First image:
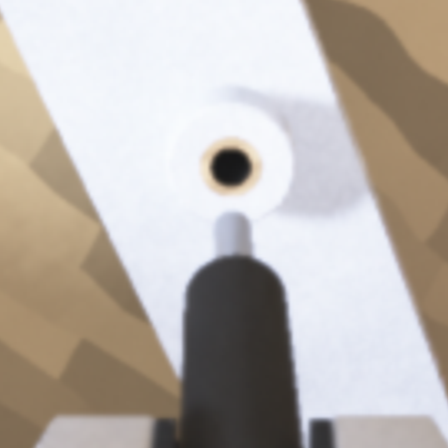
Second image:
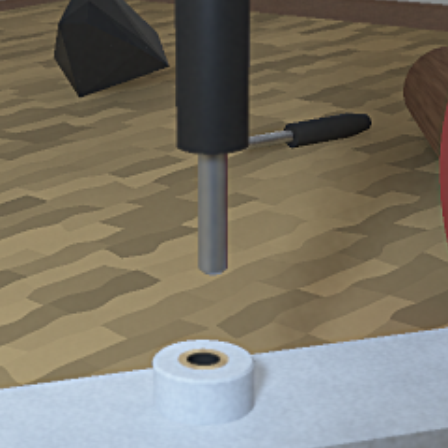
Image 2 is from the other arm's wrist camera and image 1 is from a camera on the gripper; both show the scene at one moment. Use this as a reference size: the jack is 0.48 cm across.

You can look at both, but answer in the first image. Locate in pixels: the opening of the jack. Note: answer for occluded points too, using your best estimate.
(231, 167)
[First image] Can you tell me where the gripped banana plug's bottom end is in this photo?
(232, 225)
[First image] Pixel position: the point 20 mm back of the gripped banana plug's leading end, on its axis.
(236, 311)
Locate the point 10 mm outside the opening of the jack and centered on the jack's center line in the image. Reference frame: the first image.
(232, 201)
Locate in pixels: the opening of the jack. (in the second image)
(203, 359)
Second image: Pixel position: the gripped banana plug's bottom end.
(212, 271)
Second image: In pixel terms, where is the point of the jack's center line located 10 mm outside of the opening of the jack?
(203, 293)
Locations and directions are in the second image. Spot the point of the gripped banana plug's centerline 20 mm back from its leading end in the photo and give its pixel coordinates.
(212, 130)
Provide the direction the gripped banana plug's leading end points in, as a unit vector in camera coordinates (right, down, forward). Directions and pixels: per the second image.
[0.05, 0.94, 0.33]
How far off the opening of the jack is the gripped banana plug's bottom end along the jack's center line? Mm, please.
13 mm
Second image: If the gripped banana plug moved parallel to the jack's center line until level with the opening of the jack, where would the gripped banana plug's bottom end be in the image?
(213, 359)
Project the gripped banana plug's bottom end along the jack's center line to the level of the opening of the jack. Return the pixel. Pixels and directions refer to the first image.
(230, 179)
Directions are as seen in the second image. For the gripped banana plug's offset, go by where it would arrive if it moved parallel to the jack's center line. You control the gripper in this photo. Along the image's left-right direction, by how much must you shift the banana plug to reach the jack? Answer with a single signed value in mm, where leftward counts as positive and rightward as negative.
+1 mm
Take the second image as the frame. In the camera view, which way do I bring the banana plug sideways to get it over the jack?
To the left
